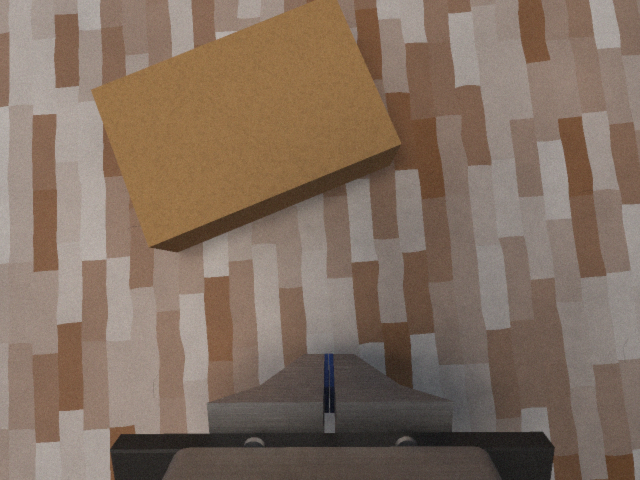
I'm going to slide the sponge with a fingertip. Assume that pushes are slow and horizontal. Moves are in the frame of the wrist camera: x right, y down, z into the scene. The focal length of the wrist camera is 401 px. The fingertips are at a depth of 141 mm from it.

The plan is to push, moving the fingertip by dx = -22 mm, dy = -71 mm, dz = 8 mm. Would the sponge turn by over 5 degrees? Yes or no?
No

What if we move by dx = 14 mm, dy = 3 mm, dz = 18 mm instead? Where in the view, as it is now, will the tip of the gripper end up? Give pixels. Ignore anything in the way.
(362, 357)
